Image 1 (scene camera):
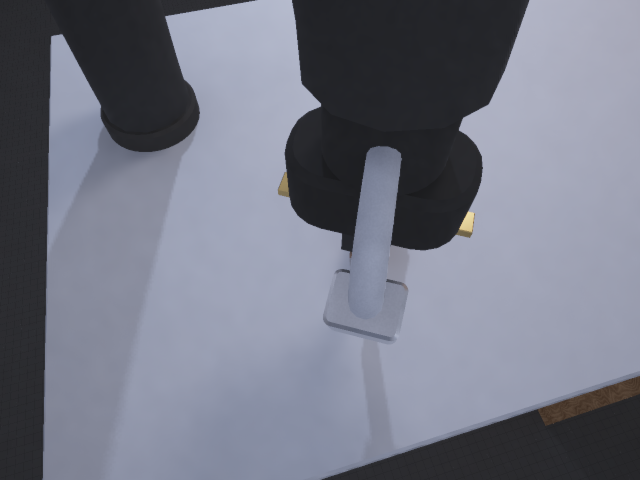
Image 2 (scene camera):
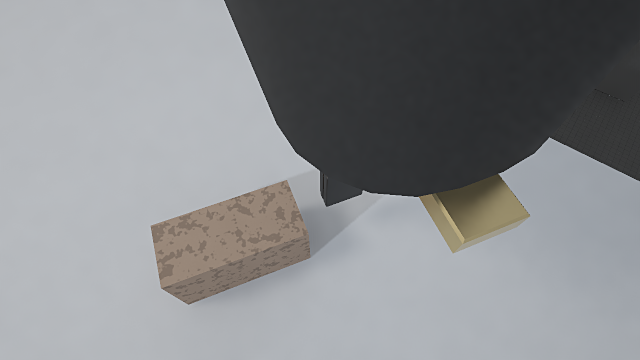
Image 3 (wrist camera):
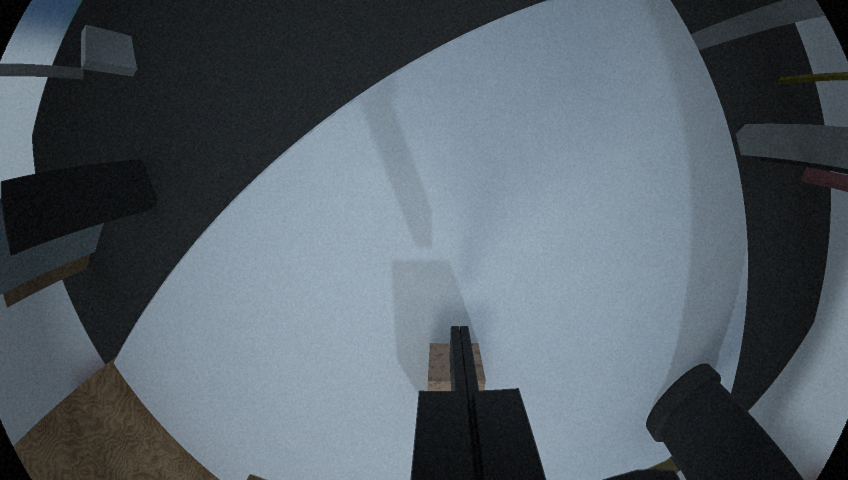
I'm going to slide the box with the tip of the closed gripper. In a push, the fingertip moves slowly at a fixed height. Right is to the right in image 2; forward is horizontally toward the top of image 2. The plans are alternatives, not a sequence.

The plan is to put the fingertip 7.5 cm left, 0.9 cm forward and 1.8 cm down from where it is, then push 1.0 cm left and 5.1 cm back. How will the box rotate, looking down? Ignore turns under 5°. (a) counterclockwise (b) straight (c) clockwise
a

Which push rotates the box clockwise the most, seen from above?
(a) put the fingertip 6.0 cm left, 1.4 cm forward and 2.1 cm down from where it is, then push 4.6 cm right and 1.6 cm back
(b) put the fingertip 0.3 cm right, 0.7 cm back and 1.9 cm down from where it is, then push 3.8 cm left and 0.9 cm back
(a)

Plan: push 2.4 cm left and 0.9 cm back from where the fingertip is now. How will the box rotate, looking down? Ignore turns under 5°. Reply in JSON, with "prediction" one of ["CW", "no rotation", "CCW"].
{"prediction": "no rotation"}

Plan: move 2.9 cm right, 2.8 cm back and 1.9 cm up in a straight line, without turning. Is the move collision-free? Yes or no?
Yes

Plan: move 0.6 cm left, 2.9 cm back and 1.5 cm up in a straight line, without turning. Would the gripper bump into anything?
No

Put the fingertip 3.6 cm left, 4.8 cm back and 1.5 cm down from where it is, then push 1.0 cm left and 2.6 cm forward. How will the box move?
It slides along with almost no turn.

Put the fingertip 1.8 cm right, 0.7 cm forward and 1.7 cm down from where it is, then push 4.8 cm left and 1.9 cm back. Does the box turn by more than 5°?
No

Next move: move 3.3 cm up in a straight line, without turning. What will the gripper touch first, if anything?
Nothing

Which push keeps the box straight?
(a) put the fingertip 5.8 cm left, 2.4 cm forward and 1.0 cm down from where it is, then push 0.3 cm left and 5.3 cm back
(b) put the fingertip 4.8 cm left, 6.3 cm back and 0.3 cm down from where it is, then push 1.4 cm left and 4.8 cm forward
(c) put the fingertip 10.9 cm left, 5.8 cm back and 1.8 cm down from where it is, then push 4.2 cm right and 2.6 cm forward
(c)

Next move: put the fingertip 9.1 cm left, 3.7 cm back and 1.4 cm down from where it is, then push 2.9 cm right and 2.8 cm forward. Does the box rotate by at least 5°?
Yes

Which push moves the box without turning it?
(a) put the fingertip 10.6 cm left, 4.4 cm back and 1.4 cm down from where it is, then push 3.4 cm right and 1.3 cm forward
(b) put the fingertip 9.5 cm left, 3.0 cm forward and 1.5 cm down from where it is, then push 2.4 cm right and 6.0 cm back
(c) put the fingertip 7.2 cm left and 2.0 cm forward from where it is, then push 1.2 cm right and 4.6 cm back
(a)

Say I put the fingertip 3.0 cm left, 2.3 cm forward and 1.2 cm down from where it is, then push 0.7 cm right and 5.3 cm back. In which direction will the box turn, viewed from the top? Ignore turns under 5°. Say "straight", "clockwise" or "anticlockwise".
clockwise

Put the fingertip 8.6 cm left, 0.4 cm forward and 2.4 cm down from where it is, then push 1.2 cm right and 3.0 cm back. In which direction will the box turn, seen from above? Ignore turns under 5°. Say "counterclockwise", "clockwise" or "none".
counterclockwise

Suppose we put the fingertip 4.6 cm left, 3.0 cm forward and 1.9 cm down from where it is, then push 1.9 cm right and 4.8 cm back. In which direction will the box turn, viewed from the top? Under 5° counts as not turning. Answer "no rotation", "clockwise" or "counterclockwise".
clockwise

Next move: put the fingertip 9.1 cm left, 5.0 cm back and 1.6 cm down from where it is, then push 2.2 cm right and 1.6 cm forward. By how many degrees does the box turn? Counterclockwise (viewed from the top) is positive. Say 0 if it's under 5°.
0
